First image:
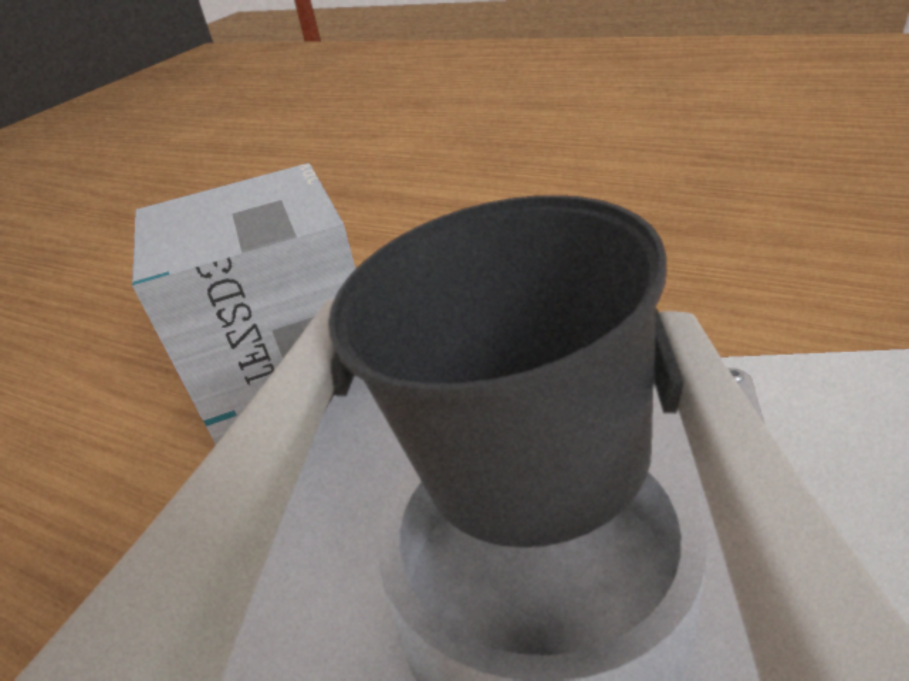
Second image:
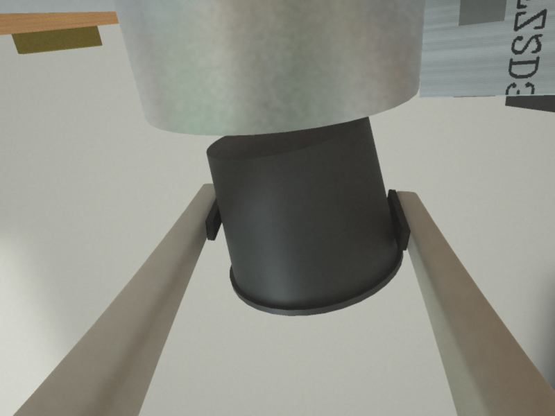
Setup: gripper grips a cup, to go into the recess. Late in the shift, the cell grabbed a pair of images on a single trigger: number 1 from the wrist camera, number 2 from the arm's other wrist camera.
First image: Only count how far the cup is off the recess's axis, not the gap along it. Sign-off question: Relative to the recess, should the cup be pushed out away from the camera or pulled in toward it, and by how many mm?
In toward the camera, 8.6 mm
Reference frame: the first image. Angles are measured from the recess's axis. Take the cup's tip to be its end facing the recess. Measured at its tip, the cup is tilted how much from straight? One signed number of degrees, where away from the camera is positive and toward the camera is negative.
+3°
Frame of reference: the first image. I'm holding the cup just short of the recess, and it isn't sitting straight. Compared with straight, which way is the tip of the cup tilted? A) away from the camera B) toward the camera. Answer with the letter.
A
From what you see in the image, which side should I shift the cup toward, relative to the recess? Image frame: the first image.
The left
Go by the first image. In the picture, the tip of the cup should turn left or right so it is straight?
left
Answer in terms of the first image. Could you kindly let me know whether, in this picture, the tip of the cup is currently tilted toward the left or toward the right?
The tip is tilted toward the right.
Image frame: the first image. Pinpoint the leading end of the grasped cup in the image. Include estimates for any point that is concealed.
(534, 450)
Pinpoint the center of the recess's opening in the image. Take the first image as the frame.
(535, 522)
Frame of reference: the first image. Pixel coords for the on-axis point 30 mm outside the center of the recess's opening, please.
(528, 409)
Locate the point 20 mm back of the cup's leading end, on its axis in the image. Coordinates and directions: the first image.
(515, 377)
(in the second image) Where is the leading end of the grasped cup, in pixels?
(285, 130)
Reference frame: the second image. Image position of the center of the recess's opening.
(279, 94)
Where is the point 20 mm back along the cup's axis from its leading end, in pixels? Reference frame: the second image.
(299, 194)
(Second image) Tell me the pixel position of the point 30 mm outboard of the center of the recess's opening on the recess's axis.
(290, 200)
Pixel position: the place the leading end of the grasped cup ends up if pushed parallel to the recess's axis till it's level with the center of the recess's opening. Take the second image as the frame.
(280, 87)
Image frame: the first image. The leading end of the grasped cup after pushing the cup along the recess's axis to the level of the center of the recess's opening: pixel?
(536, 490)
